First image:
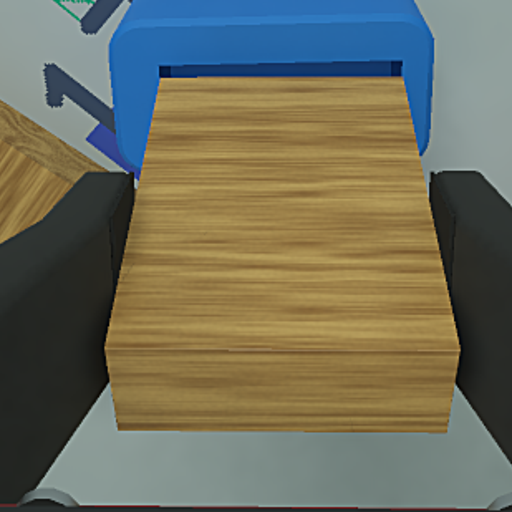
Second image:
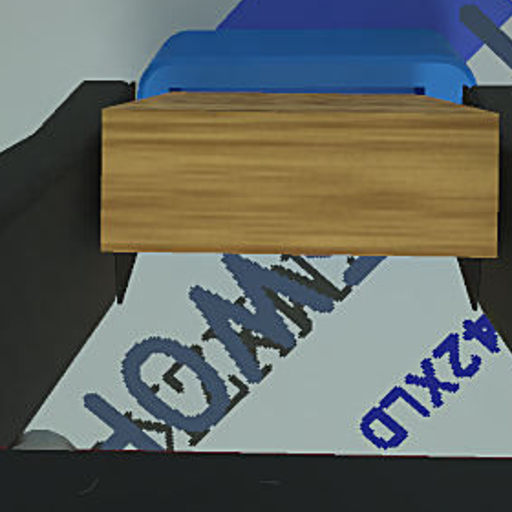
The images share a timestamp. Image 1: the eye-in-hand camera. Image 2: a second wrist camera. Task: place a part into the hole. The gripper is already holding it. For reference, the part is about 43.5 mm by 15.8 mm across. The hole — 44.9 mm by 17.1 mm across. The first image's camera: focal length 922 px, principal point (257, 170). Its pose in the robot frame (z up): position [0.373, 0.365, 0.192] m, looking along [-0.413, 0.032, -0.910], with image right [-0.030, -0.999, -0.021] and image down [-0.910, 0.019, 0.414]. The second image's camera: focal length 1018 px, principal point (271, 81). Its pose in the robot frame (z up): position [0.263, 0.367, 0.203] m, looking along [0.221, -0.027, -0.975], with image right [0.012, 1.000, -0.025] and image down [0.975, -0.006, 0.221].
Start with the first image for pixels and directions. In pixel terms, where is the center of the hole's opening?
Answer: (280, 106)

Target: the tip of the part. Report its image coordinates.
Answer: (281, 113)

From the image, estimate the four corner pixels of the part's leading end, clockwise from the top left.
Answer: (160, 77), (402, 76), (396, 148), (167, 149)

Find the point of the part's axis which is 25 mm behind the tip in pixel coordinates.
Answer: (281, 196)

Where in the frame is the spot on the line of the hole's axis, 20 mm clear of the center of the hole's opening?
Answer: (281, 148)

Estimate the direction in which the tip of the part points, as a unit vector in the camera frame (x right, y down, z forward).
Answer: [0.02, -0.59, 0.81]

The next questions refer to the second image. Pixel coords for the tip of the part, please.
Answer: (296, 138)

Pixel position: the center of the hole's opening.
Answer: (297, 134)

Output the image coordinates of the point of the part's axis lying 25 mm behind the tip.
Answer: (297, 150)

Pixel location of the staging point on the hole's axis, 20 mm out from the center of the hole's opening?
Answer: (297, 168)

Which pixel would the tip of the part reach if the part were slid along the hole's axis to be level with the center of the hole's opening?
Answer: (296, 133)

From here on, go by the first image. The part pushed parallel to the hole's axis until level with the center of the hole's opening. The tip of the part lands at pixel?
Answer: (281, 107)

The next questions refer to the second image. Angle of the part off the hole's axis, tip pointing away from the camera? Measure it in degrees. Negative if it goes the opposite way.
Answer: 12

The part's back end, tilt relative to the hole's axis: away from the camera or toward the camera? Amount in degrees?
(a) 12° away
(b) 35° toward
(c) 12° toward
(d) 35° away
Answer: c

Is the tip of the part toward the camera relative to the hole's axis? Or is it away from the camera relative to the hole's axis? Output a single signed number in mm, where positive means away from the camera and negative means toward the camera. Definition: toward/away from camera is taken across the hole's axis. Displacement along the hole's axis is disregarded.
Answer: -0.2

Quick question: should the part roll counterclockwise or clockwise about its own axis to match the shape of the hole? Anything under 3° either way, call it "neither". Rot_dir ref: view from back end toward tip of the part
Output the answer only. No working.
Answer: neither

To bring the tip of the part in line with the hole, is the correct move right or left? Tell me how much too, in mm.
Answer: right, 0.1 mm

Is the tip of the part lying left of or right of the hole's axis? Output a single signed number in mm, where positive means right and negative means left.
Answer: -0.1

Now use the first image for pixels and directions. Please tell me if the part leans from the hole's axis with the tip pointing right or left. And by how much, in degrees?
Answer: 0°
